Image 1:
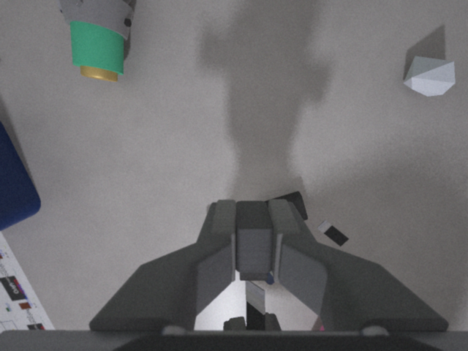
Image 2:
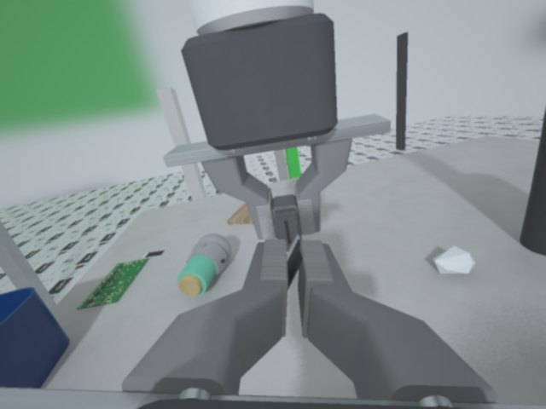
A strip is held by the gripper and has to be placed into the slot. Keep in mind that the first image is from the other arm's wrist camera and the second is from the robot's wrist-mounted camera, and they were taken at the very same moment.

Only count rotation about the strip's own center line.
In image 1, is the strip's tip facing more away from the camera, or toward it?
toward
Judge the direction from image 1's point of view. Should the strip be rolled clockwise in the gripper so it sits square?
yes
